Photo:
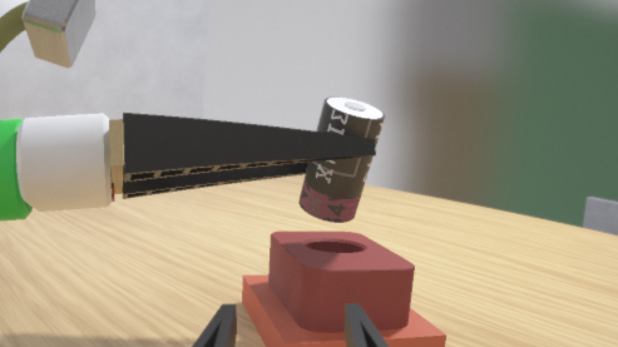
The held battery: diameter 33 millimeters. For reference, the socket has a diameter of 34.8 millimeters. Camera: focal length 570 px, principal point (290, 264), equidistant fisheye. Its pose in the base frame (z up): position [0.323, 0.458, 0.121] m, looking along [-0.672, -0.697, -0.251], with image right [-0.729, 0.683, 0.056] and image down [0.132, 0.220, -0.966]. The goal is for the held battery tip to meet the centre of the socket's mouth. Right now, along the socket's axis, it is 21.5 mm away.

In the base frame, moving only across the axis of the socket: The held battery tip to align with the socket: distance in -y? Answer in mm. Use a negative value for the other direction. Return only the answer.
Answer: -2

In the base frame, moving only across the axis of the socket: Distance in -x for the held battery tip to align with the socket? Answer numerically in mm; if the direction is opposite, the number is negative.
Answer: +6

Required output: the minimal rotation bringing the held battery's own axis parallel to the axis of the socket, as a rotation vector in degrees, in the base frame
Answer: [19, -5, 0]

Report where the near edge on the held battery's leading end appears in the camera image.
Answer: (324, 221)

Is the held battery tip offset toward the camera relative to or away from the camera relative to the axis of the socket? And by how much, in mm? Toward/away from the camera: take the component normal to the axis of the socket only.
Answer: Hard to tell from this view: probably between 6 mm toward and 9 mm away. A closer look or another angle would help.

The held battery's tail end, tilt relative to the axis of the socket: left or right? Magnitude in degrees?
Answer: 10.7 degrees right

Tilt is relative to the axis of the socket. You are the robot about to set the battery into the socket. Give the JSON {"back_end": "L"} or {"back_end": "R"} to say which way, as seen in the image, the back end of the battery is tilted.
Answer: {"back_end": "R"}

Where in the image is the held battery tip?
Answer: (326, 208)

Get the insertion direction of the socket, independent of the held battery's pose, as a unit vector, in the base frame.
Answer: [0.00, 0.00, -1.00]

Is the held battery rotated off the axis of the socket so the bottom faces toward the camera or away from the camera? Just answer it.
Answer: away

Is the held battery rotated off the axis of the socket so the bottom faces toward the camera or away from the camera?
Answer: away

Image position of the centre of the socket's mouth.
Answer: (334, 245)

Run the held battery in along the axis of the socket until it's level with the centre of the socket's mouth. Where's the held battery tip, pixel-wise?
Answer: (324, 245)

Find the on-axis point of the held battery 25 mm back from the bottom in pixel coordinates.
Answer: (338, 168)

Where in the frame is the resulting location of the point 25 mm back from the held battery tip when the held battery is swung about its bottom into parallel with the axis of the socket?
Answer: (329, 164)
